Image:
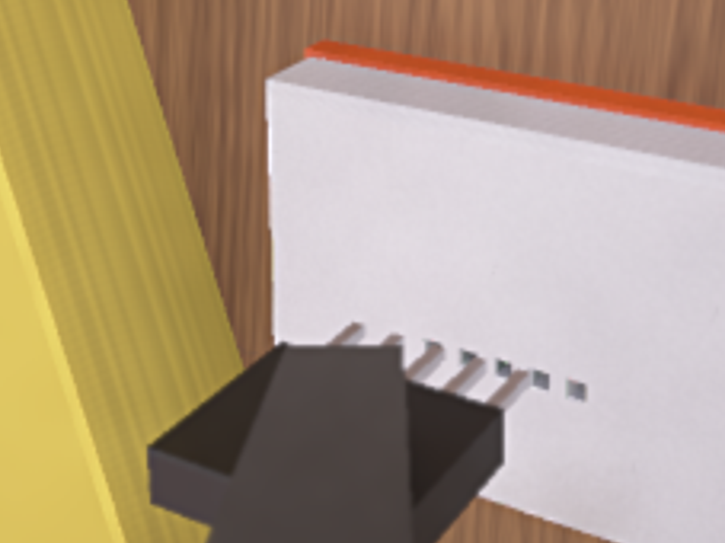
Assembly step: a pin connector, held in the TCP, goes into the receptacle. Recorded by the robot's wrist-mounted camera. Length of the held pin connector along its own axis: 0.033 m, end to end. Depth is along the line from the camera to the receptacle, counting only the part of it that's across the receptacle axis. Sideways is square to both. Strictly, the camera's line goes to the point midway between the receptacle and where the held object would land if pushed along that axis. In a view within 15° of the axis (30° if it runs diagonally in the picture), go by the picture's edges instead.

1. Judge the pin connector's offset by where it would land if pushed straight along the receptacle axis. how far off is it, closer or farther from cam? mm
closer, 15.9 mm
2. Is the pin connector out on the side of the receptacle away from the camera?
No
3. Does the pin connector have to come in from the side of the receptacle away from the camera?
No
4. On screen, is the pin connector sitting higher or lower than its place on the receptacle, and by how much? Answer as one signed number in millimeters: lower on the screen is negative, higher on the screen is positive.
+6.6 mm
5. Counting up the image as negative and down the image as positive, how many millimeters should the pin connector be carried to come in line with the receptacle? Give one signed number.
+6.6 mm
